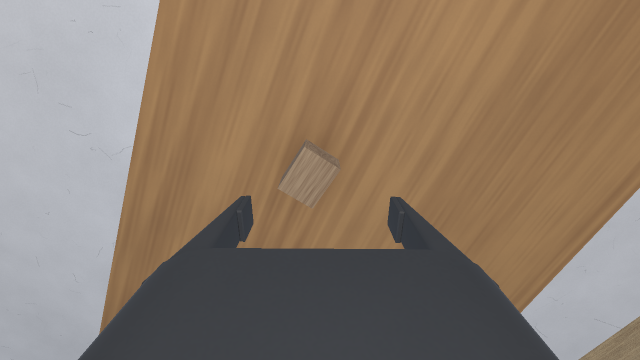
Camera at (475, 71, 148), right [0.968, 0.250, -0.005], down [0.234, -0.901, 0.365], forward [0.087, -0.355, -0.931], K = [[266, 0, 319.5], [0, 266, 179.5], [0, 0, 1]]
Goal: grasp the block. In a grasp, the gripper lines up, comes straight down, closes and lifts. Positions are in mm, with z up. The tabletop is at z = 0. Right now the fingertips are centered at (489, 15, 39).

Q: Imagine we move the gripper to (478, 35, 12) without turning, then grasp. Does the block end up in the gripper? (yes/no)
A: no
